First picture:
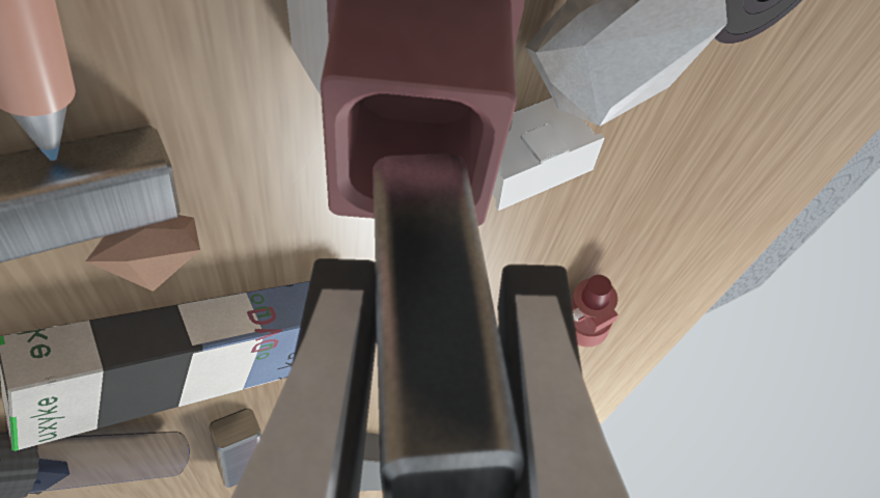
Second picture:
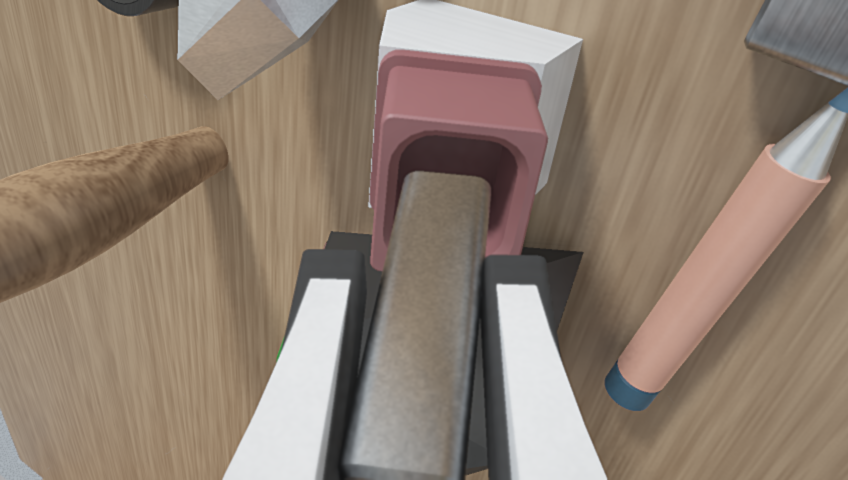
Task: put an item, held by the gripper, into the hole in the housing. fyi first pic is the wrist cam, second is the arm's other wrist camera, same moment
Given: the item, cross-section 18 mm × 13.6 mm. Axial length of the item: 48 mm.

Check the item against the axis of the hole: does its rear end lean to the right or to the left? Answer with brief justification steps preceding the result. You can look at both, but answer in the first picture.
Tip at (420, 199)
30 mm back along its center line: (436, 359)
If it were straight, that would be at (408, 384)
The difference has a component of 25.1 px to the right
At about 8.12 px/mm, that's 25.1 / 8.12 = 3.1 mm
Its rear end leans asin(3.1 / 30) = 6° that way, so its tip points to the left
Final answer: right

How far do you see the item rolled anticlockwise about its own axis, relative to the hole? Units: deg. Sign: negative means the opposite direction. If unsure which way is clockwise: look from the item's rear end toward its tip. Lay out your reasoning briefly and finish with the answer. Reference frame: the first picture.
Across its tip, its midline runs from (381, 201) to (458, 197)
Matched to the hole, that would run from (381, 198) to (457, 199)
So it's rolled about 5° anticlockwise
Final answer: 5

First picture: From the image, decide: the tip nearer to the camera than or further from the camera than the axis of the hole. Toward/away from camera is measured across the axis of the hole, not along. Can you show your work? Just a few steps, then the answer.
The first picture: tip at (420, 199), hole at (412, 163)
The second picture: tip at (446, 212), hole at (453, 206)
Let g be the gap along the axis, d the offset away from the first picture's camera, and s the offset to the right in the first picture
s ≈ 1.5 mm
In the first picture it looks 5.3 mm out along the axis: 0.75 g + 0.66 d - 0.01 s = 5.3
In the second picture it looks 0.8 mm out along the axis: 0.53 g - 0.84 d - 0.13 s = 0.8
Solving: g = 5.2 mm, d = 2.1 mm
Final answer: further

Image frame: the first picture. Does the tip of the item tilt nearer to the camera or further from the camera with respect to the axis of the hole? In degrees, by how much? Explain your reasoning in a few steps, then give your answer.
If it were straight, the item would be seen about 52° from end-on
It's seen about 40° from end-on
Its rear end leans 52 - 40 = 12° nearer to the camera, so its tip points further from the camera
Final answer: further, 12°
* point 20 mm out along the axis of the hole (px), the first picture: (404, 273)
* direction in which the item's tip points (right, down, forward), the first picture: [-0.09, -0.69, 0.71]
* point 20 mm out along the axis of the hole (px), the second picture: (457, 279)
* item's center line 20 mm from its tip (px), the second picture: (430, 309)
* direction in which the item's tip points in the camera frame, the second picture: [0.13, -0.72, 0.68]
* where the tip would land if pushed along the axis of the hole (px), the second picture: (445, 195)
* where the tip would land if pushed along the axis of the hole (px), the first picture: (421, 172)
